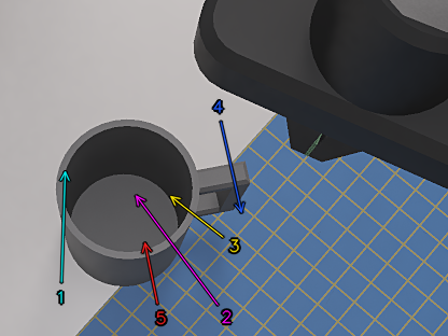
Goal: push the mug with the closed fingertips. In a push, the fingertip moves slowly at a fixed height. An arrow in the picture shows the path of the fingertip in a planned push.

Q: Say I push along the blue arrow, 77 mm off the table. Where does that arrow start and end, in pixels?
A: From (220, 121) to (241, 212)

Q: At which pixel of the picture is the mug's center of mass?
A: (136, 210)

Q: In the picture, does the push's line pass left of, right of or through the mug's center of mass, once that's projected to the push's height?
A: Right of it

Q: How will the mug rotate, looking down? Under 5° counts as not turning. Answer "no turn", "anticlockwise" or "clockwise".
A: clockwise
